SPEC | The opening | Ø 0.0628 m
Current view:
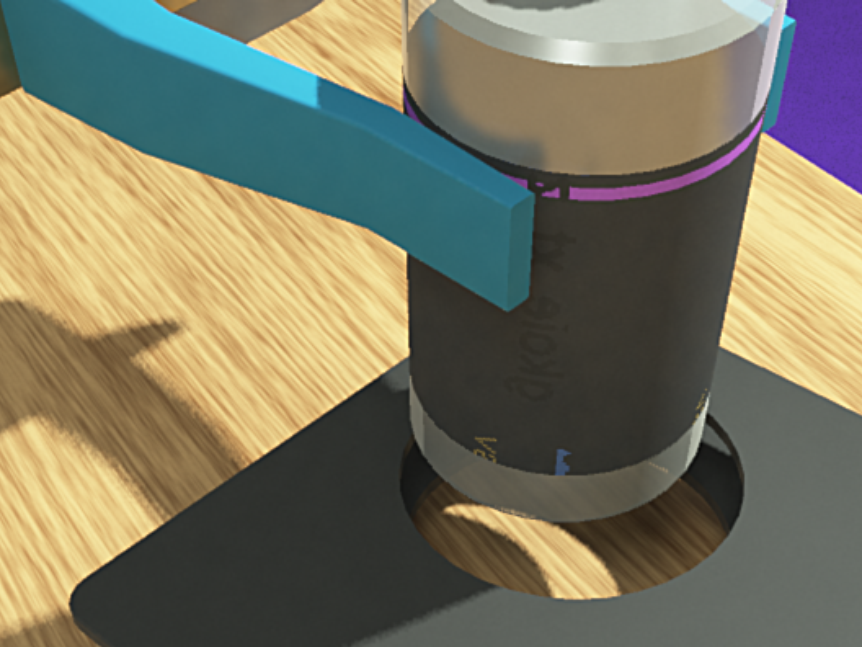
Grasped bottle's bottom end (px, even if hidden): [555, 416]
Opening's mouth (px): [570, 471]
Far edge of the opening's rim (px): [574, 364]
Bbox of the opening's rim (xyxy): [400, 364, 744, 598]
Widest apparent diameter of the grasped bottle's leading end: 268 px
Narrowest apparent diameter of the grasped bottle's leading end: 196 px
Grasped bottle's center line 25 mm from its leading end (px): [563, 315]
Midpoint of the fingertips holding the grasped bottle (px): [656, 161]
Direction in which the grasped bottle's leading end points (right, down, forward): [0.00, 0.65, 0.76]
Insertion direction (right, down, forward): [0.02, 0.73, 0.69]
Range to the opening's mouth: 27.4 cm
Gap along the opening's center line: 7.6 mm
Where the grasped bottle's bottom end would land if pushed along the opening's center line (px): [554, 447]
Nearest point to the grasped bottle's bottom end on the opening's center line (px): [572, 440]
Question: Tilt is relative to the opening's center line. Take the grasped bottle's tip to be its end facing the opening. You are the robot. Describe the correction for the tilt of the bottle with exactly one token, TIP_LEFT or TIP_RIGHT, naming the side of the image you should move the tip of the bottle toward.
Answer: TIP_RIGHT
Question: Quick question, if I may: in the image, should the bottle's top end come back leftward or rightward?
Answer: It should come back 2° leftward.
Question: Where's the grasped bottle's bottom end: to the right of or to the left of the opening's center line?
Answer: Left
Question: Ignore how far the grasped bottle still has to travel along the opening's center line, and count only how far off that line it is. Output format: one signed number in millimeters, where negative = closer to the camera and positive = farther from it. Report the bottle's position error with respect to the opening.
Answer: 6.6
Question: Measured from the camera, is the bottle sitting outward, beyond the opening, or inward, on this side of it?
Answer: Outward
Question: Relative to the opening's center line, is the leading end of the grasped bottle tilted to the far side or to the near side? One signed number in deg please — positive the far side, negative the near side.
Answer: 6
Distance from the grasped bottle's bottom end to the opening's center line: 7.3 mm
